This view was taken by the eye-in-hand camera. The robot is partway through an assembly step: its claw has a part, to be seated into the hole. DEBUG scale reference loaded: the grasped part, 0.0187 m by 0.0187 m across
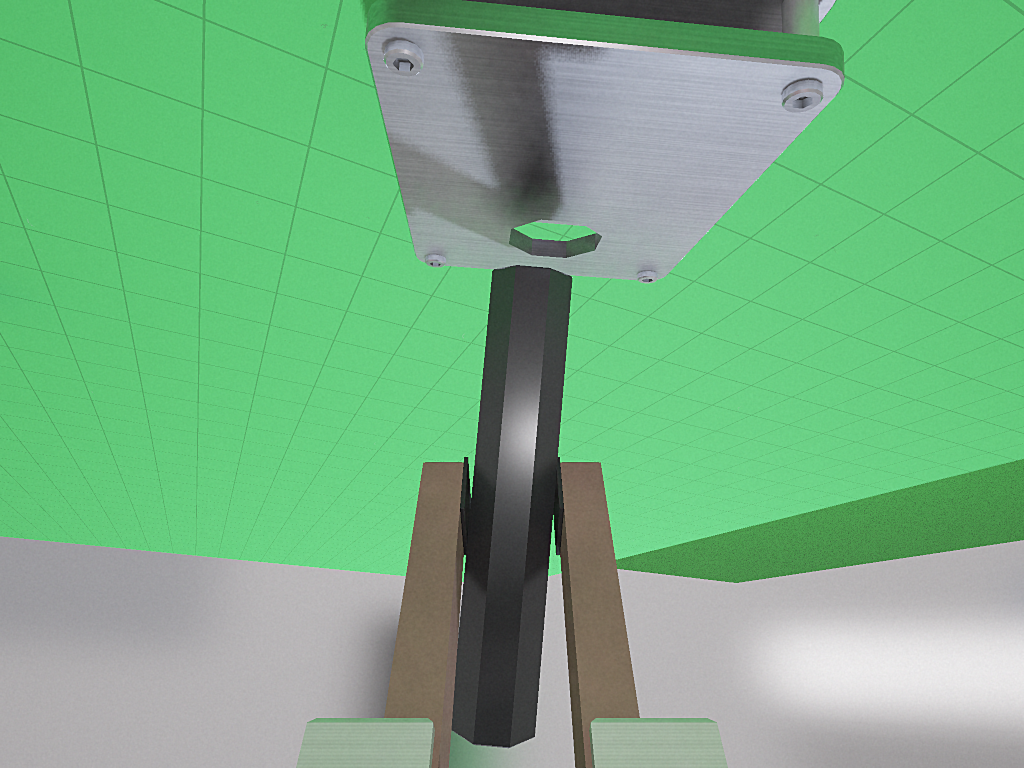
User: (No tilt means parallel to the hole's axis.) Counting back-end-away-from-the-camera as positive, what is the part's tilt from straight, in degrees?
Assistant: 4.9 degrees
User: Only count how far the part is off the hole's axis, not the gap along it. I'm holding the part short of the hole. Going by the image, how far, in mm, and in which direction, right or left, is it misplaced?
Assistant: 4.9 mm, left
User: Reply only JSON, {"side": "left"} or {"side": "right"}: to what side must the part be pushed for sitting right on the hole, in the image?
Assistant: {"side": "right"}
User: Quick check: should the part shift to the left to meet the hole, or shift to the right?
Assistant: It should shift to the right.
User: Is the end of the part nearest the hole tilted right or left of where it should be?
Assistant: right
